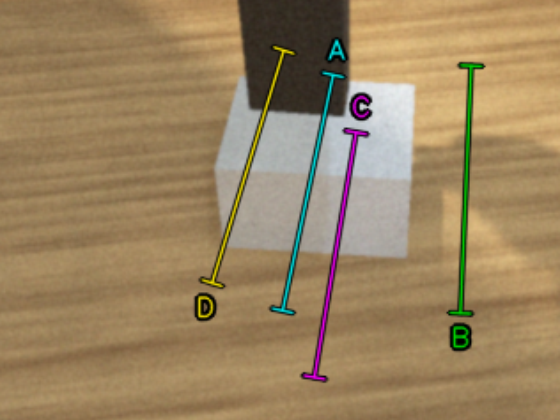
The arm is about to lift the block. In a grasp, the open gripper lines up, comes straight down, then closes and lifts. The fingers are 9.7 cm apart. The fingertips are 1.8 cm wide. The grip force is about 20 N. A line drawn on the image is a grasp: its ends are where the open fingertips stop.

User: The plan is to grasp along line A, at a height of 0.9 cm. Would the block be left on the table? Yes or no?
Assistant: No
